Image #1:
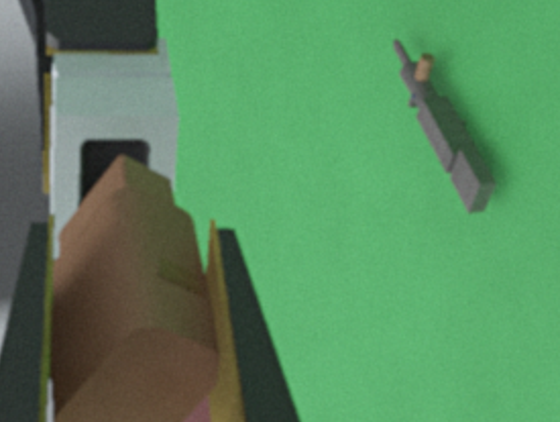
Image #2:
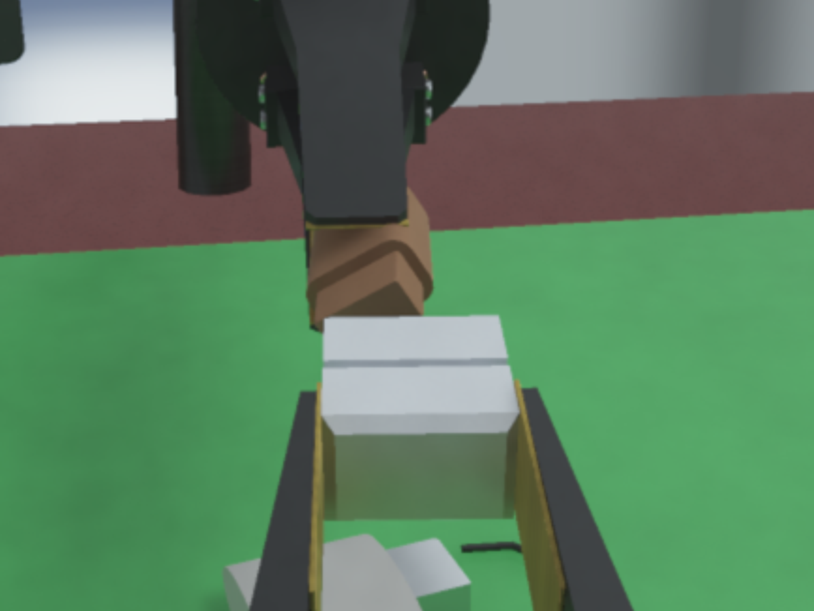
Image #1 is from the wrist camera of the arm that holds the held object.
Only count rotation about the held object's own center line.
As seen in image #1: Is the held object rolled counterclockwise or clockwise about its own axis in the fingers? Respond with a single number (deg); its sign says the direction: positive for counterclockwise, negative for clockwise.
-32
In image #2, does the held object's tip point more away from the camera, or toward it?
Toward
